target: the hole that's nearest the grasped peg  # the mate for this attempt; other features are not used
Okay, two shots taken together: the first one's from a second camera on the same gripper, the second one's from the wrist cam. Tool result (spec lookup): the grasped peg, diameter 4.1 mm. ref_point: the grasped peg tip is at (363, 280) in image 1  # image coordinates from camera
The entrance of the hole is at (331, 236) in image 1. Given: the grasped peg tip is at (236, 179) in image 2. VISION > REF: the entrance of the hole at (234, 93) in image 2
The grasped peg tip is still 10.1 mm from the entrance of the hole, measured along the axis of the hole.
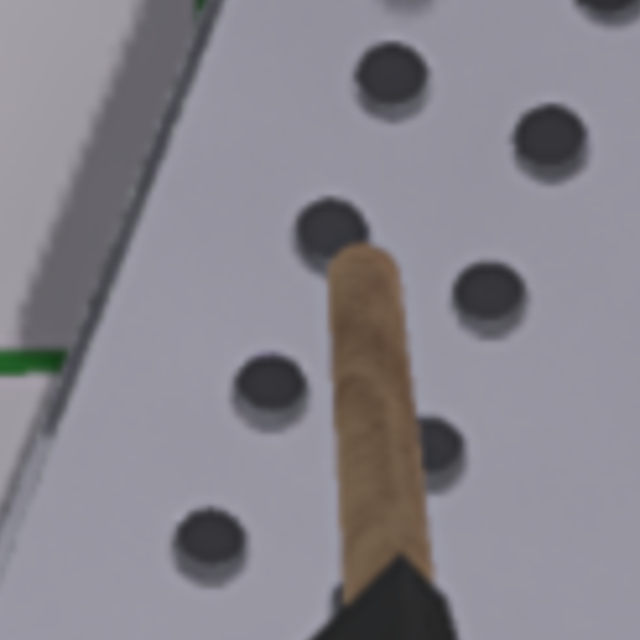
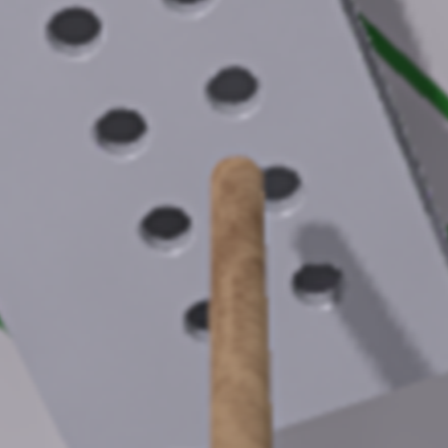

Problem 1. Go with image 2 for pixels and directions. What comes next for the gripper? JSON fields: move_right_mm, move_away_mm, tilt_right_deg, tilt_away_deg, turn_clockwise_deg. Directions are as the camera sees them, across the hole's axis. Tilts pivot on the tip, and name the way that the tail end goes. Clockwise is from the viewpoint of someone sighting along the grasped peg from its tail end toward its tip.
{"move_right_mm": 0.4, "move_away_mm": -2.4, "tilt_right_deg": 2, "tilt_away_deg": 0, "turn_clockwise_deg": 0}
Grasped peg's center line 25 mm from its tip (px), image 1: (383, 513)
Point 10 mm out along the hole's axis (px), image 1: (331, 308)
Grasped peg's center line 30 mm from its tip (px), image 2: (240, 396)
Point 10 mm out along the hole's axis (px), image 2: (239, 151)
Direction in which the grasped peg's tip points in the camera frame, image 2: [0.05, -0.43, 0.90]
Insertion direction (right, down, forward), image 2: [0.01, -0.44, 0.90]
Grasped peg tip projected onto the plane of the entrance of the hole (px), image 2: (231, 119)
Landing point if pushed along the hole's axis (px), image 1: (361, 209)
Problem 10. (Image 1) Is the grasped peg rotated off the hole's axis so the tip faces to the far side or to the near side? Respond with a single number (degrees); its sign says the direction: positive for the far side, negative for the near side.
-1
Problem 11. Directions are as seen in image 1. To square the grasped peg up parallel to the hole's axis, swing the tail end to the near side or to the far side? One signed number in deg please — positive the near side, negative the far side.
1
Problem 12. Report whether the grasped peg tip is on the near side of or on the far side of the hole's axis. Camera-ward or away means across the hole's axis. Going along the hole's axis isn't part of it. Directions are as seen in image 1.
Near side
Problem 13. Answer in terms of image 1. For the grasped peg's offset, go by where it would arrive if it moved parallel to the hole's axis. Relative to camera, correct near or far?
Far
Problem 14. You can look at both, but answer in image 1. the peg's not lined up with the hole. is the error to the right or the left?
to the right
